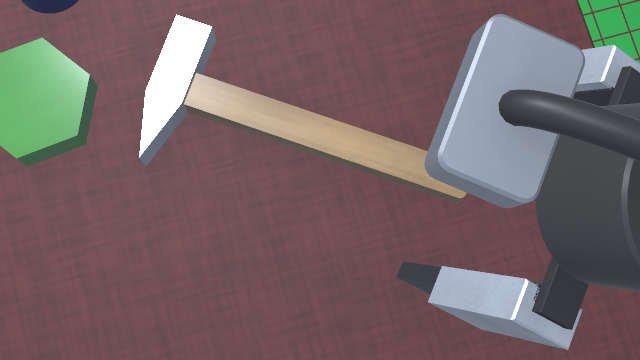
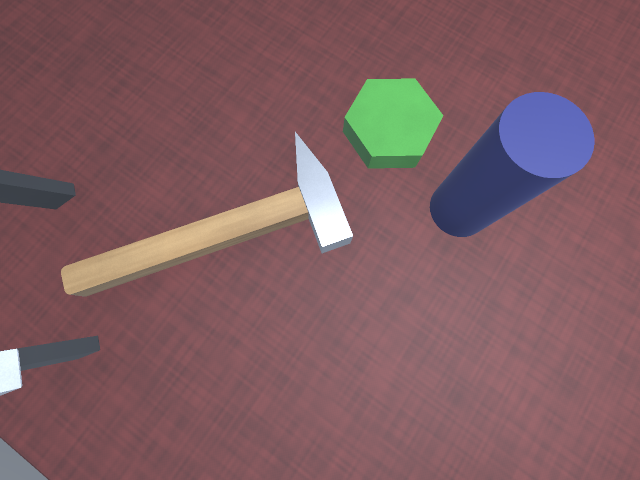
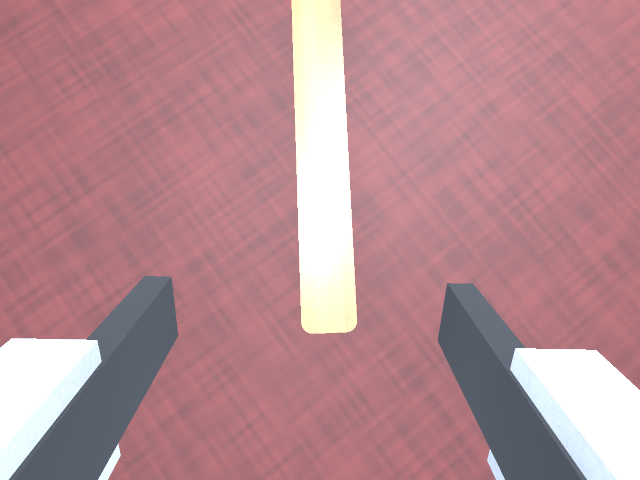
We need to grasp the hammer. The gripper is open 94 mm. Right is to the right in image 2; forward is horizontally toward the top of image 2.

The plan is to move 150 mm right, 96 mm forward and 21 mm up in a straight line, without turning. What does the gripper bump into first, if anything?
Nothing
